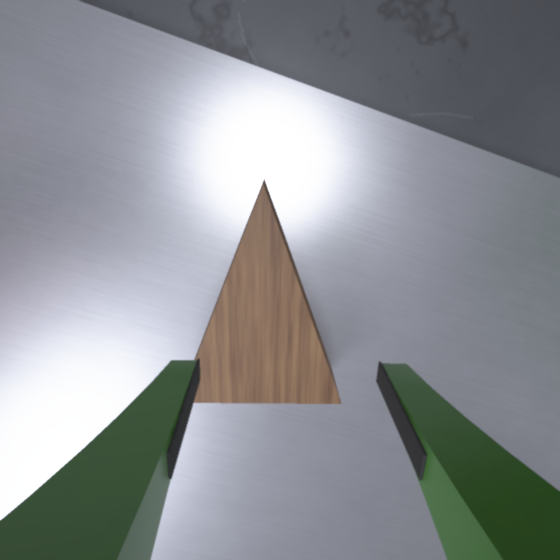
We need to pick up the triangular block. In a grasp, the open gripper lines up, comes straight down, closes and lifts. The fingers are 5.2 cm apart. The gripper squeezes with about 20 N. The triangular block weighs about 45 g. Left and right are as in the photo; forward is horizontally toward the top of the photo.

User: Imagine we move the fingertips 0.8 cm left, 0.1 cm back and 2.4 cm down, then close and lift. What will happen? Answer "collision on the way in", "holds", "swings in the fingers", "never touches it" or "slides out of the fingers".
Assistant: never touches it

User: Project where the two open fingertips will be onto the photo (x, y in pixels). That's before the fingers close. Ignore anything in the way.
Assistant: (189, 334) and (337, 336)

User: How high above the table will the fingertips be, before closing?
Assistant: 3.6 cm

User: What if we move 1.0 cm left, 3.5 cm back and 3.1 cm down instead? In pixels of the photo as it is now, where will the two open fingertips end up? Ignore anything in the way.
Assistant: (194, 402) and (326, 403)

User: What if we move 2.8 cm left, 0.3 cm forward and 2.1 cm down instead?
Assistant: (126, 329) and (280, 332)

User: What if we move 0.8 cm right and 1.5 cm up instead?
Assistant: (223, 398) and (422, 401)

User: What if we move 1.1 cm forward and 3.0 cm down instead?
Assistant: (212, 295) and (358, 298)

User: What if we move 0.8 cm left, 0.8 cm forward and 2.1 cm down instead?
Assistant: (186, 314) and (340, 317)

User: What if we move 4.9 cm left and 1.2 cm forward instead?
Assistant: (19, 333) and (207, 336)
